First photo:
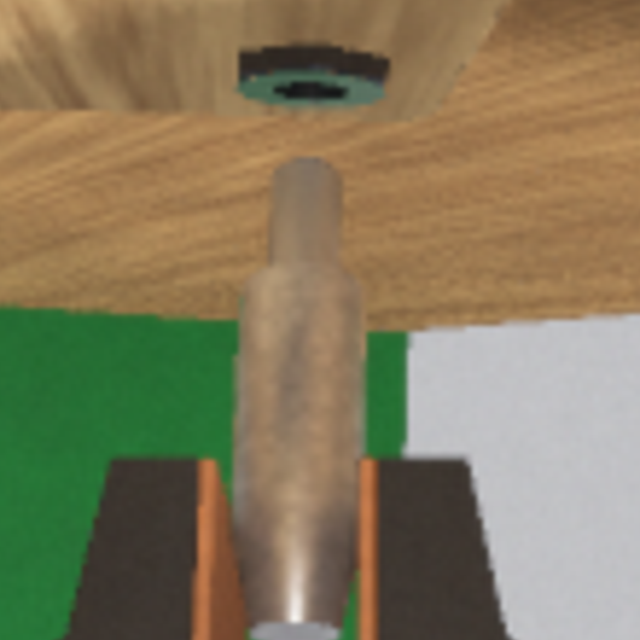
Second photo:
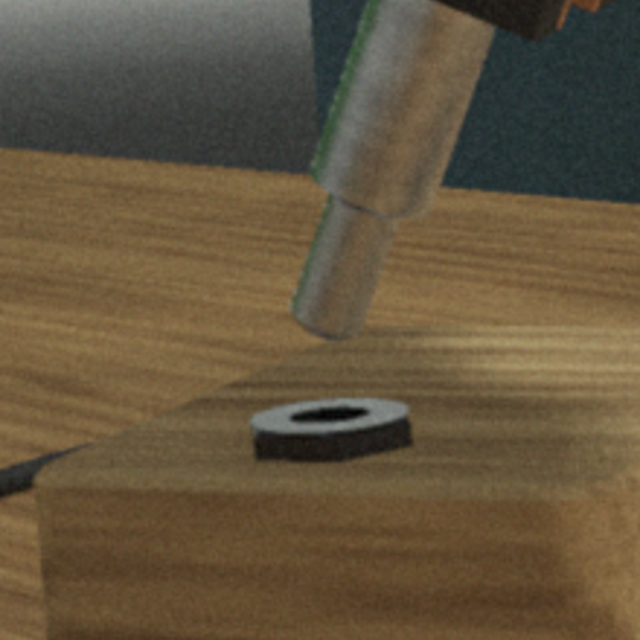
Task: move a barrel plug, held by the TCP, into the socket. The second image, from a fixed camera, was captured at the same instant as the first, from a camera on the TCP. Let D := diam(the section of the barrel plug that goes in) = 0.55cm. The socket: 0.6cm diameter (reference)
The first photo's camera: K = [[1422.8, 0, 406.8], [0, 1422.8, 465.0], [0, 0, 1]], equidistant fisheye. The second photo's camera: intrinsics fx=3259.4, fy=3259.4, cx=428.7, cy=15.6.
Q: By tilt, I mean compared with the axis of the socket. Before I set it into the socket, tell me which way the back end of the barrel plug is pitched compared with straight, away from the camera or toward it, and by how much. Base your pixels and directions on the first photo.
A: Toward the camera by 25°
